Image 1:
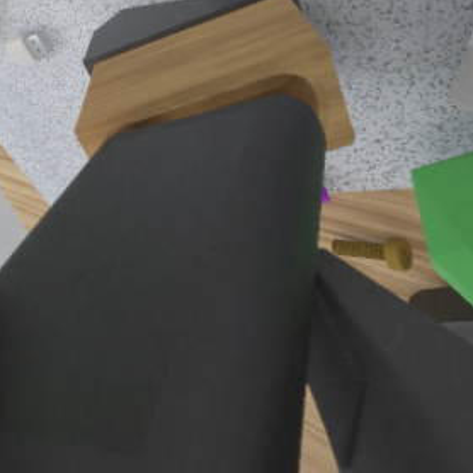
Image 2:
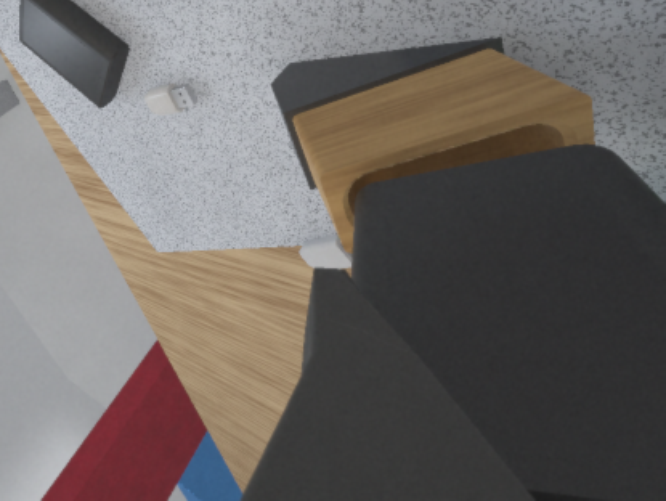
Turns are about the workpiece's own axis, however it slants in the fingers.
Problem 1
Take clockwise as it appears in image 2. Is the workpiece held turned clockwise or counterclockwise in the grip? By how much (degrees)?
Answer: Counterclockwise, 30°
